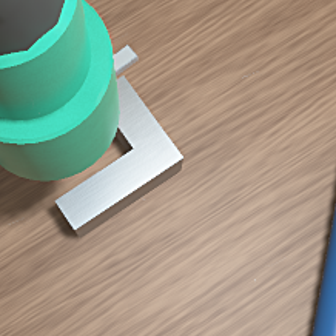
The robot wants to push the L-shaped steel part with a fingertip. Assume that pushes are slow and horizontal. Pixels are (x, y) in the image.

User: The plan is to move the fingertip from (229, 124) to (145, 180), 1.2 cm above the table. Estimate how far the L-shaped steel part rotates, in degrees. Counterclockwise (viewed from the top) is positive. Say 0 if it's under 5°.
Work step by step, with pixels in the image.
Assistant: In the image, it goes mostly left.
The center of mass is at (123, 161).
The push's line passes below the center of mass.
Pushing left, below the center of mass, turns it clockwise.
Answer: -30
